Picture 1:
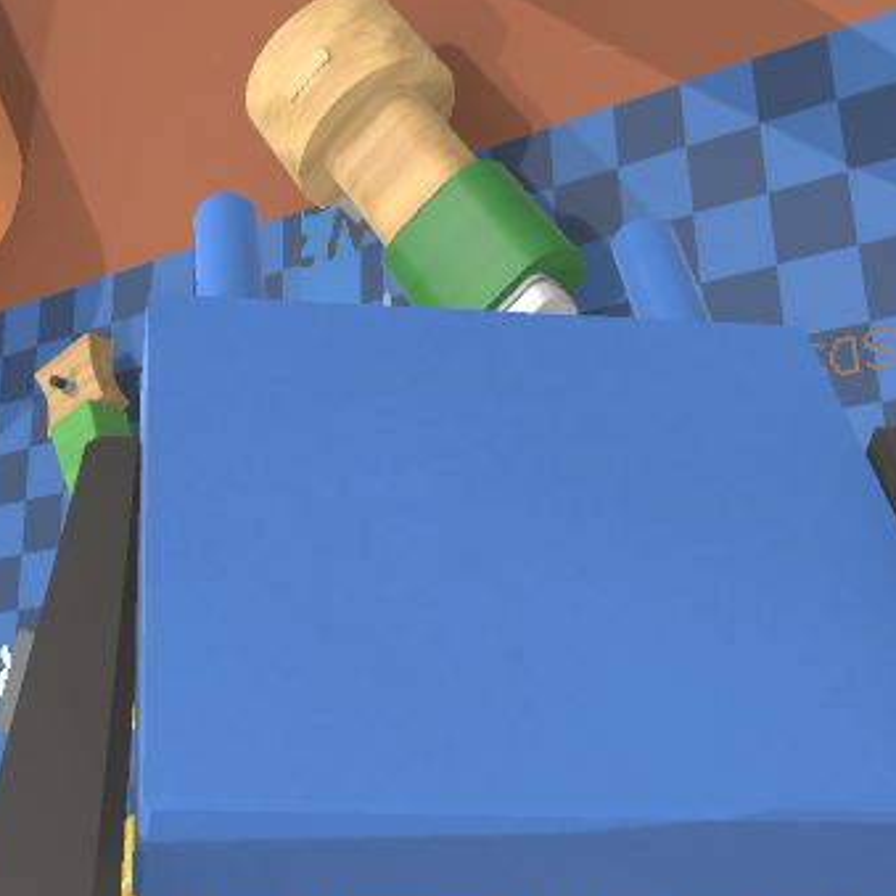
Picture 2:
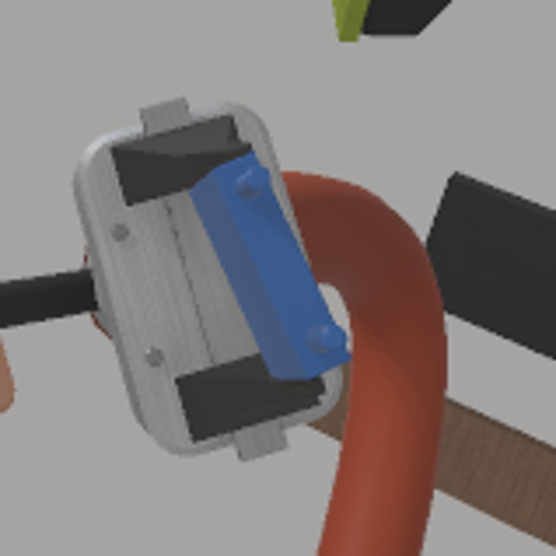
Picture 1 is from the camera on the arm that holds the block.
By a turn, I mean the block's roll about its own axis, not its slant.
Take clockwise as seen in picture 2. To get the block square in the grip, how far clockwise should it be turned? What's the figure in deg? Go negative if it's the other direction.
8
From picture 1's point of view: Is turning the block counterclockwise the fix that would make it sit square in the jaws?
yes
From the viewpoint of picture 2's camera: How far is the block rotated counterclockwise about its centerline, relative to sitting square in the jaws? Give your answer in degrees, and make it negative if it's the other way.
8
